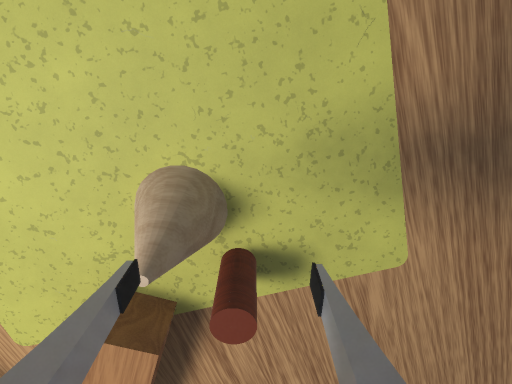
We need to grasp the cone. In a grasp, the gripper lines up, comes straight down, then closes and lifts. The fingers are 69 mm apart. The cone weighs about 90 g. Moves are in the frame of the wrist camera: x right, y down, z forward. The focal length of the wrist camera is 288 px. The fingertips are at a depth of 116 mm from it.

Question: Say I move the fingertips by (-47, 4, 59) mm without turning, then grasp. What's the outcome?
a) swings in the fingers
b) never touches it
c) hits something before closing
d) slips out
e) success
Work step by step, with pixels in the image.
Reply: Open fingertips: (100, 250) and (214, 252)
Their height above the table: 66 mm
Way in: clear.
The fingers overlap it by 25 mm from their tips.
Width at the pads: 25 mm
Once gripped, the pads press on it about 20° from head-on.
Weight: about 90 g
Center of mass: (173, 223), 3 mm horizontally from the middle of where it's gripped
The pads can hold that.
Answer: e

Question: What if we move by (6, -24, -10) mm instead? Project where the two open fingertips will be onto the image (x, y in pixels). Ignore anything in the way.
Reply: (145, 212) and (333, 216)

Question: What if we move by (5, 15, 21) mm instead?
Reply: (167, 291) and (313, 293)

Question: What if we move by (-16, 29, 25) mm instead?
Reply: (126, 315) and (267, 317)

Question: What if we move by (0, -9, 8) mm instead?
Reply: (146, 244) and (307, 247)
